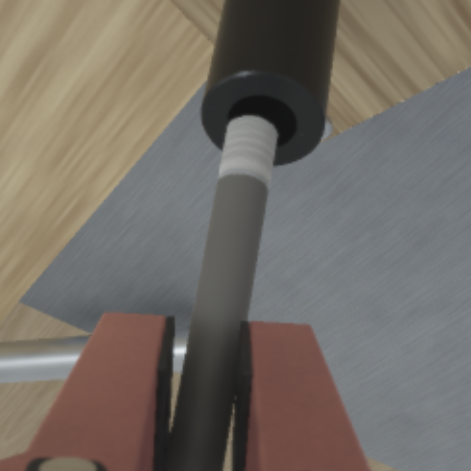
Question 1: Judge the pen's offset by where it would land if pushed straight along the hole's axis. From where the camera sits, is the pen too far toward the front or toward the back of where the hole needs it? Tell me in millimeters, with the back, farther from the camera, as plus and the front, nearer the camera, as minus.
+0.7 mm
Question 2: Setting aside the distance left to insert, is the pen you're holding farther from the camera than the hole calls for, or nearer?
Farther
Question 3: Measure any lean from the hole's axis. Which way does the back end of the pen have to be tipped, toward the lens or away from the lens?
Toward the lens
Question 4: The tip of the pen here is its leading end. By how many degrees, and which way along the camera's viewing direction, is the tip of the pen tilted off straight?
9.4° toward the camera
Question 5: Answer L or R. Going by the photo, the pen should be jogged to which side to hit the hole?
R
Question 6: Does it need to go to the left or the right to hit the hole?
right
